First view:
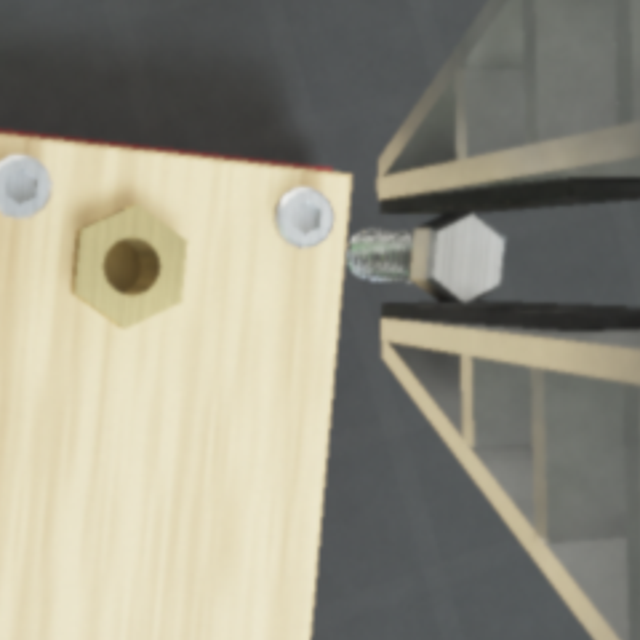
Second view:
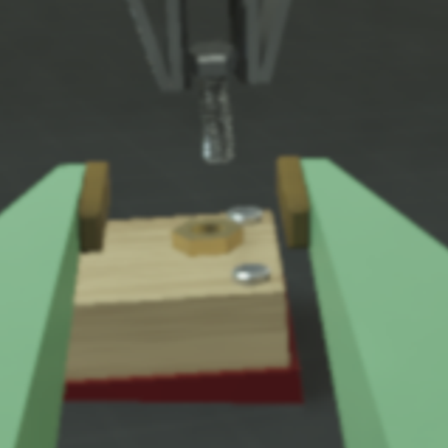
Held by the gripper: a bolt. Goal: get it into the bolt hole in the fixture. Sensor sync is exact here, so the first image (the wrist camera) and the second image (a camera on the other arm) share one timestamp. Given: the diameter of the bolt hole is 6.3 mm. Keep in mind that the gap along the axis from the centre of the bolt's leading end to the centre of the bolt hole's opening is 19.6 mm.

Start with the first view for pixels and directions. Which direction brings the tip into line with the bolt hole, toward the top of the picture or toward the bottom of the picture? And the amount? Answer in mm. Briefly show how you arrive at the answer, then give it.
Tip at (367, 254), bolt hole at (131, 266)
Gap along the axis ≈ 19.6 mm
Pushed straight in, it lands at (312, 256)
Its miss has a component of 10.7 px toward the top of the picture
Scale that way ≈ 9.23 px/mm
Offset = 10.7 / 9.23 = 1.2 mm
=> Down, 1.2 mm
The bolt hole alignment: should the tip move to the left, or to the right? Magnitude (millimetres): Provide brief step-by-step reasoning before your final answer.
Tip at (367, 254), bolt hole at (131, 266)
Gap along the axis ≈ 19.6 mm
Pushed straight in, it lands at (312, 256)
Its miss has a component of 180.5 px to the right
Scale that way ≈ 8.96 px/mm
Offset = 180.5 / 8.96 = 20.1 mm
=> Left, 20.1 mm
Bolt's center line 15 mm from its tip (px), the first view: (441, 257)
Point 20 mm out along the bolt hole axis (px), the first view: (169, 265)
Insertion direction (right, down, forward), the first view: [-0.29, 0.02, 0.96]
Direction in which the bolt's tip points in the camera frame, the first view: [-0.43, -0.01, 0.90]
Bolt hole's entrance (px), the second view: (207, 228)
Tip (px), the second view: (219, 156)
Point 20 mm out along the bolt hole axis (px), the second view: (200, 125)
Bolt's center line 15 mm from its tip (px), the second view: (212, 75)
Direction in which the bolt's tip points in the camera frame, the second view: [0.07, 0.91, 0.42]
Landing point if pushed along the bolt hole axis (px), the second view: (225, 265)
